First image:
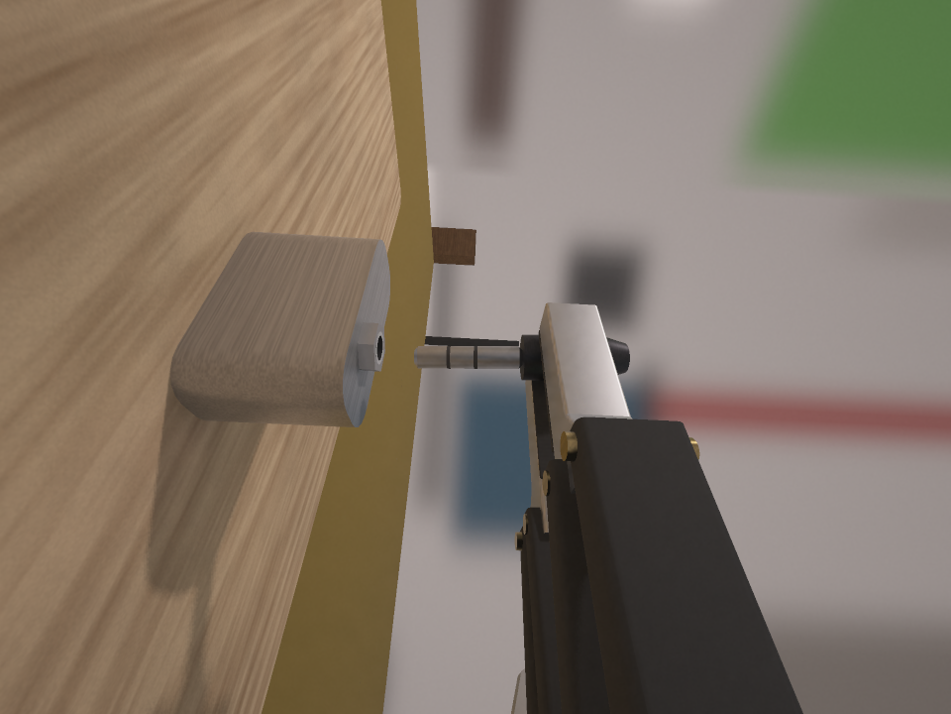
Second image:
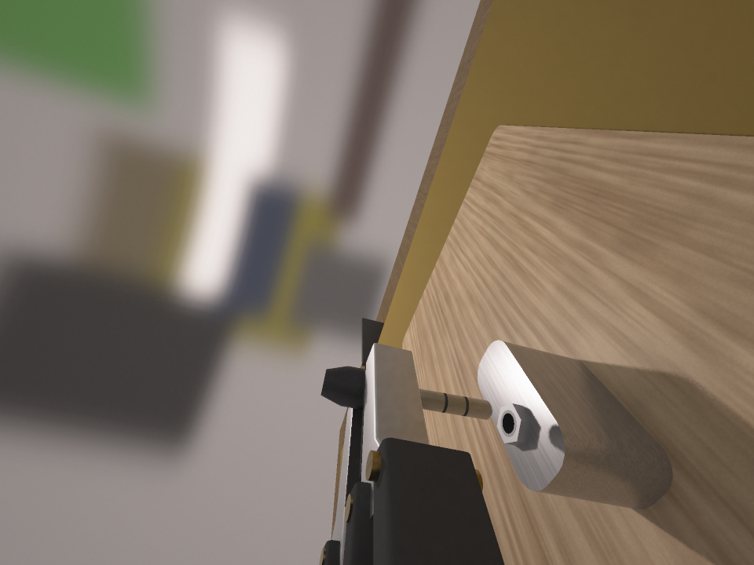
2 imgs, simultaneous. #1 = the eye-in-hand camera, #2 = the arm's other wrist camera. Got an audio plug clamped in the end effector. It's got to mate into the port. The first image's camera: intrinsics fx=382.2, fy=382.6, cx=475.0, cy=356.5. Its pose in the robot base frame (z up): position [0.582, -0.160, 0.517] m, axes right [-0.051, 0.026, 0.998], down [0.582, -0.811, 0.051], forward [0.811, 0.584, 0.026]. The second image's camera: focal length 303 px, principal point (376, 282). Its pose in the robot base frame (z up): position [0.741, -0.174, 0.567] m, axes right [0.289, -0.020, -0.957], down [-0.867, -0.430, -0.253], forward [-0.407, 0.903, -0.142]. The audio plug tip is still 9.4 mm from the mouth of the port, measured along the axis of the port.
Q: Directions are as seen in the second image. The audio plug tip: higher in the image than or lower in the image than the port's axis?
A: Higher
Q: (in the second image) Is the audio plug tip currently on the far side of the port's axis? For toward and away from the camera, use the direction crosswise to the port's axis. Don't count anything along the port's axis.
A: No
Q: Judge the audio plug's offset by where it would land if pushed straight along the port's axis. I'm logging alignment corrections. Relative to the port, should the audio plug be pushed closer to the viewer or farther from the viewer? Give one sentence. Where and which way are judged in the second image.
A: It should be pushed farther from the viewer.
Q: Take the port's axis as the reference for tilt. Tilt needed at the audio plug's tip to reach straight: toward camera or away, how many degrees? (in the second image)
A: Away, 3°
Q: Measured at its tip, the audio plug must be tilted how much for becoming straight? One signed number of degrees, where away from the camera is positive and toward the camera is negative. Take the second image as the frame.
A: +3°
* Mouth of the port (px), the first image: (379, 348)
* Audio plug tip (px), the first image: (415, 357)
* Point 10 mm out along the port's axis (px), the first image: (416, 349)
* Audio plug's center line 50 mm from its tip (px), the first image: (593, 357)
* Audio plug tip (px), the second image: (489, 410)
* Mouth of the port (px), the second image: (508, 423)
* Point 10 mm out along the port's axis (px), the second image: (483, 418)
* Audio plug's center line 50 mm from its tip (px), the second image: (348, 386)
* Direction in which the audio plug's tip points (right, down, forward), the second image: [0.97, 0.21, 0.10]
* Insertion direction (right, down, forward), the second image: [0.96, 0.25, 0.14]
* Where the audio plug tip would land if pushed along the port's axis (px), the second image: (512, 415)
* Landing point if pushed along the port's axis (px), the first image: (381, 355)
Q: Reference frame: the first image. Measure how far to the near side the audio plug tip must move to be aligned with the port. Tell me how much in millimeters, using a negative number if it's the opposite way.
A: 3.2
